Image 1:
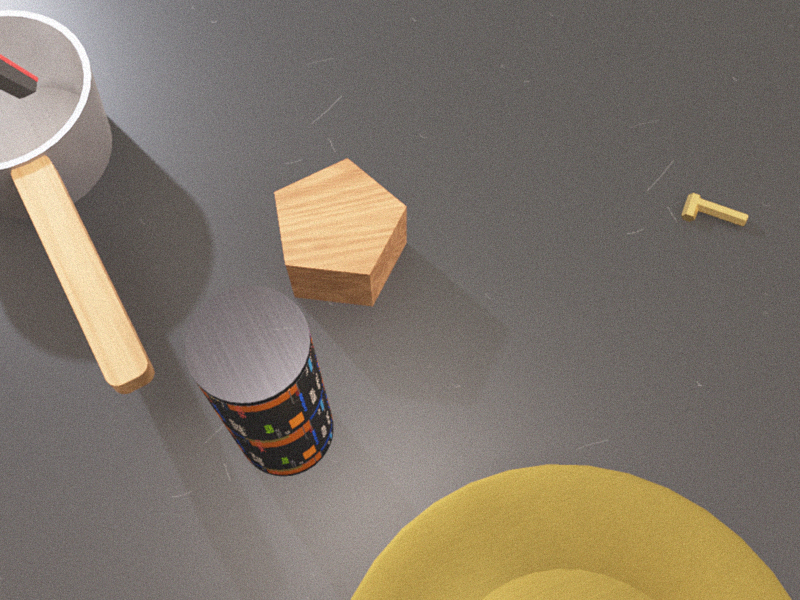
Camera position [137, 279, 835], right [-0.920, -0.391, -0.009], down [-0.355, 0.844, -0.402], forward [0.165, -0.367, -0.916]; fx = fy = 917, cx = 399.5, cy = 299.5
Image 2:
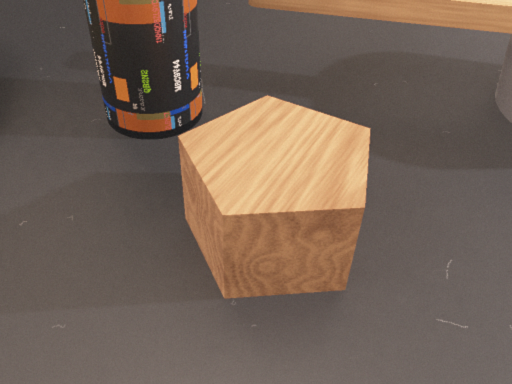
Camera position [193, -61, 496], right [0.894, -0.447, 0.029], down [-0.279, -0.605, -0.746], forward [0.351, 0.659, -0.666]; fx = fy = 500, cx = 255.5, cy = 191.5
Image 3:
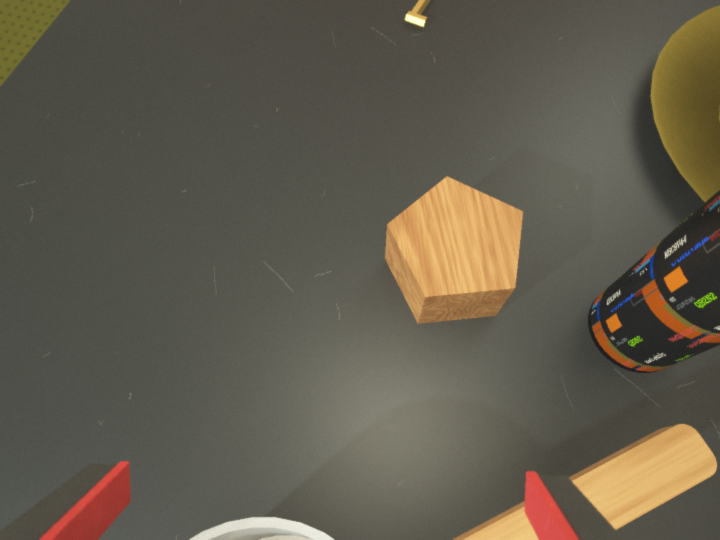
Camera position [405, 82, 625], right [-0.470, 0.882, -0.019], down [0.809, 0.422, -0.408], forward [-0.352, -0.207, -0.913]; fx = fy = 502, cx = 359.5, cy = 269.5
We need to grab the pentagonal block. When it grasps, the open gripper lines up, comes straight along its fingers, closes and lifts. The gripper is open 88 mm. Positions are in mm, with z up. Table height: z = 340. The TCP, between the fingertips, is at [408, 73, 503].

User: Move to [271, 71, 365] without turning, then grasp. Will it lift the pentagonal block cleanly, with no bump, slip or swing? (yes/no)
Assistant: yes

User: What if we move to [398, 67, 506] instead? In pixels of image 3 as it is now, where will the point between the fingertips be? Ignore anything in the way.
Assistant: [322, 431]

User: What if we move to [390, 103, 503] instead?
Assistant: [481, 476]
